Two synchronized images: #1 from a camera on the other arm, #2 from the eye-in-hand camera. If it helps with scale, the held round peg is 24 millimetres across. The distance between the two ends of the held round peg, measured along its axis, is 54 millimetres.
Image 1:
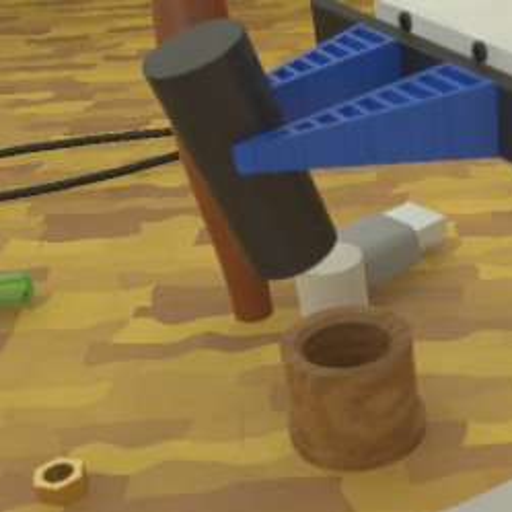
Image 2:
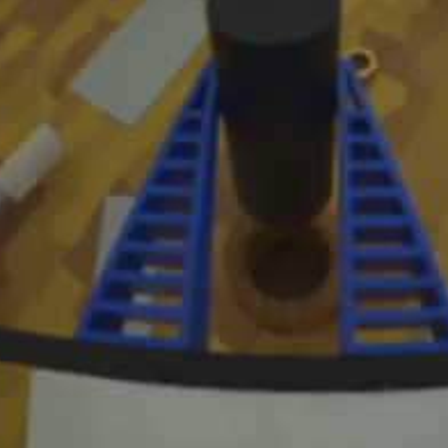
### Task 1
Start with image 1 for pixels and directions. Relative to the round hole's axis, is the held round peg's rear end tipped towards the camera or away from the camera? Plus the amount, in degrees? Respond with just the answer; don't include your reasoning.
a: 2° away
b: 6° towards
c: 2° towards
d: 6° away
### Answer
b
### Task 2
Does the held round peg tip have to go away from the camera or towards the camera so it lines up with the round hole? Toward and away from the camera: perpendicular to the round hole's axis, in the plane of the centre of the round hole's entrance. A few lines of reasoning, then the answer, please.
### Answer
Image 1: tip at (293, 249), round hole at (346, 339)
Image 2: tip at (283, 185), round hole at (287, 256)
Let g be the gap along the axis, d the offset away from image 1's camera, and s the offset to the right in image 1
s ≈ -10.0 mm
In image 1 it looks 24.0 mm out along the axis: 0.85 g + 0.52 d + 0.01 s = 24.0
In image 2 it looks 3.2 mm across the axis (right is positive): 0.8 d - 0.6 s = 3.2
Solving: g = 30.5 mm, d = -3.5 mm
Answer: Away
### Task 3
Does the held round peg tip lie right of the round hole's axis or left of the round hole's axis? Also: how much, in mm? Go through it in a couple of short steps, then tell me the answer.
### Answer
Tip at (293, 249), round hole at (346, 339)
Gap along the axis ≈ 30.4 mm
Pushed straight in, it lands at (311, 350)
Its miss has a component of 36.2 px left
Scale that way ≈ 3.61 px/mm
Offset = 36.2 / 3.61 = 10.0 mm
Answer: 10.0 mm left
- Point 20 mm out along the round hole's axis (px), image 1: (336, 274)
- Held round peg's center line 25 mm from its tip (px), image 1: (250, 164)
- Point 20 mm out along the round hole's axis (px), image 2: (282, 239)
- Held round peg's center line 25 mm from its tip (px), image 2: (279, 114)
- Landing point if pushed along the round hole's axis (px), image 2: (289, 221)
